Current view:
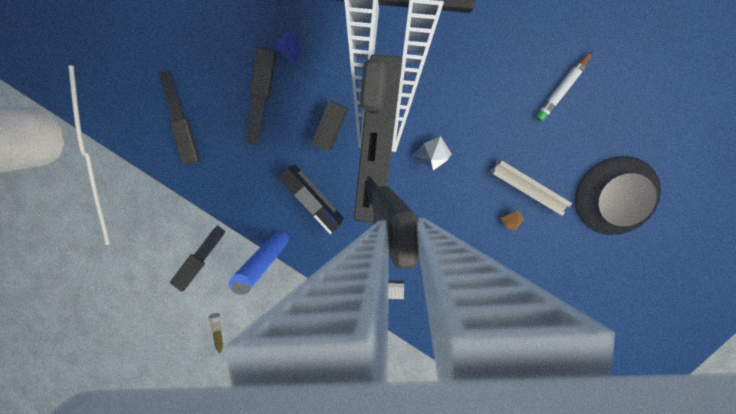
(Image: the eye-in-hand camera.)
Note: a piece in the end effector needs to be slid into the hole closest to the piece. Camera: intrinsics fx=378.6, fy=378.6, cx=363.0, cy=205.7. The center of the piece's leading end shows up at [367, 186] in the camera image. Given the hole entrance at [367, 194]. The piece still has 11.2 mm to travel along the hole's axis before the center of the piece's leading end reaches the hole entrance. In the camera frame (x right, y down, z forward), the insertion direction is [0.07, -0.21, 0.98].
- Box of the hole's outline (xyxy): [362, 179, 372, 207]
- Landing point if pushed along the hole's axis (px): [368, 183]
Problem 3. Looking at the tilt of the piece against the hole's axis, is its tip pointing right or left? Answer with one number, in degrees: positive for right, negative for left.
-11
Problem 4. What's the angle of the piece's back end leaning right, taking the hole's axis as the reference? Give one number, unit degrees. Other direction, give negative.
11
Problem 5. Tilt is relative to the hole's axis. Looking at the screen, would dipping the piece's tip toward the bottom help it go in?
Yes
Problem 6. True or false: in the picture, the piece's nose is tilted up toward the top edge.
True
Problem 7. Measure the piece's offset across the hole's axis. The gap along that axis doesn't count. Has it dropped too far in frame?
No
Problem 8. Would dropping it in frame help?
Yes
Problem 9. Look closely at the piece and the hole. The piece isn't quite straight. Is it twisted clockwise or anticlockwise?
anticlockwise
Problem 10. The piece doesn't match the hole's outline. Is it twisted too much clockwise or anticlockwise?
anticlockwise
